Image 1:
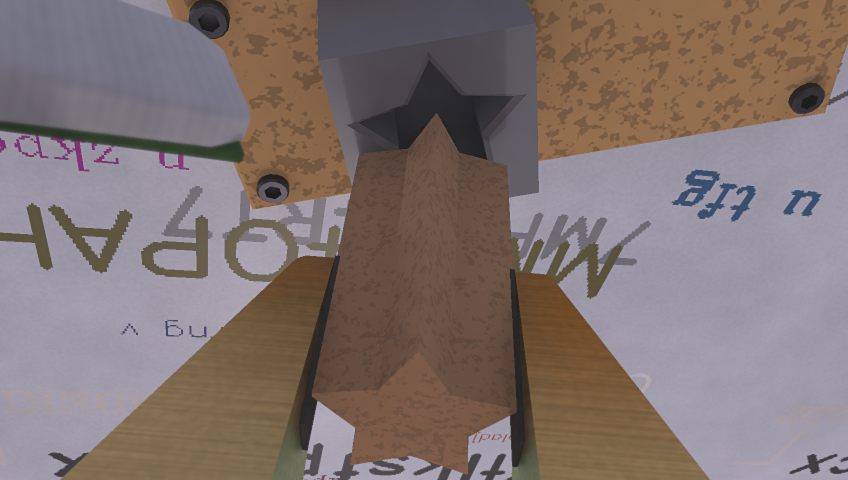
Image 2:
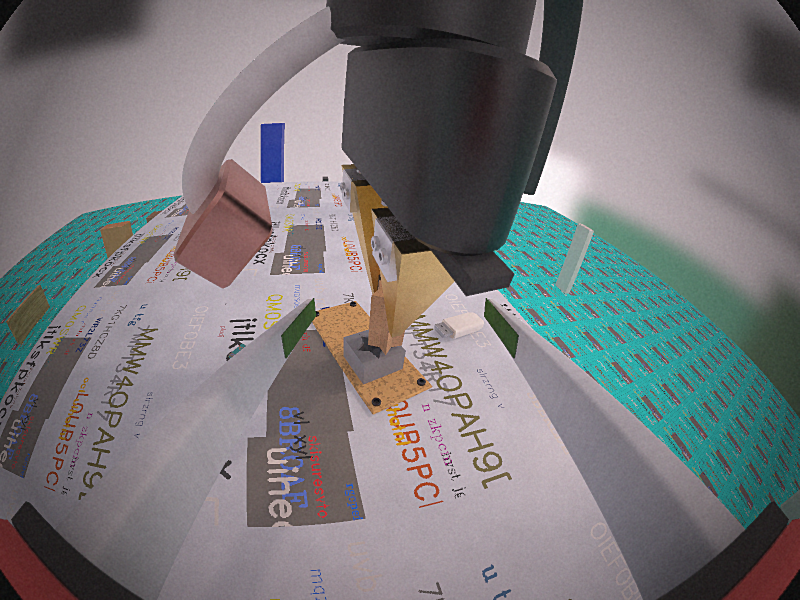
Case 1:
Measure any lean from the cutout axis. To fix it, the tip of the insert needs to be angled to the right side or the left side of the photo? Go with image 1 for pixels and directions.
It needs to be angled to the left side.

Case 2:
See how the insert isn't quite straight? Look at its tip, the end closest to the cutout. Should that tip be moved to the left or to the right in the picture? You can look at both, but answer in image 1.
Left

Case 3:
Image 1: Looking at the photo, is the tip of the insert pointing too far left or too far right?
It's pointing too far right.

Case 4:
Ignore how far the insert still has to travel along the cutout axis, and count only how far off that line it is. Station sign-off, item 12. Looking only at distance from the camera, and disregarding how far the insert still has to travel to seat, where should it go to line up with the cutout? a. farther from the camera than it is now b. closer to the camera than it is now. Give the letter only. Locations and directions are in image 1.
b

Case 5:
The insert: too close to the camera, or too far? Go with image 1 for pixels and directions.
Too far

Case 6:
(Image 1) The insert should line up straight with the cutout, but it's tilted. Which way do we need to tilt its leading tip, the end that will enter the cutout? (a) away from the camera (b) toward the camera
b

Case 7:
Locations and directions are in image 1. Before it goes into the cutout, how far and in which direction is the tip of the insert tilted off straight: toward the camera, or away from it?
6° away from the camera

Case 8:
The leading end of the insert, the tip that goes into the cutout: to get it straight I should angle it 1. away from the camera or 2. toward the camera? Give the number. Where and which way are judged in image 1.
2

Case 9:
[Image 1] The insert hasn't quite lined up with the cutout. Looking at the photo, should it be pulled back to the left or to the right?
It should be pulled back to the right.

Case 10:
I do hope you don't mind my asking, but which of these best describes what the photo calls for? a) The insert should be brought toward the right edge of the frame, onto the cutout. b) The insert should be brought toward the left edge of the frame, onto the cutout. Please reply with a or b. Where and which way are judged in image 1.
a

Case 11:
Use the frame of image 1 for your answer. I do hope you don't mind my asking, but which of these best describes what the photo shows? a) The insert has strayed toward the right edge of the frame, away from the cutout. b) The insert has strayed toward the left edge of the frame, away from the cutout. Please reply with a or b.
b

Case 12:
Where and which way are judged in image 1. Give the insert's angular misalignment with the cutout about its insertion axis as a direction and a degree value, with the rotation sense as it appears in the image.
clockwise 11 deg

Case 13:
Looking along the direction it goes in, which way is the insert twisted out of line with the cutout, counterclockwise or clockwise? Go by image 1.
It's twisted 11° clockwise out of line.

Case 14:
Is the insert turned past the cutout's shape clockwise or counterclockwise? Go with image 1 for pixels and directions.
clockwise
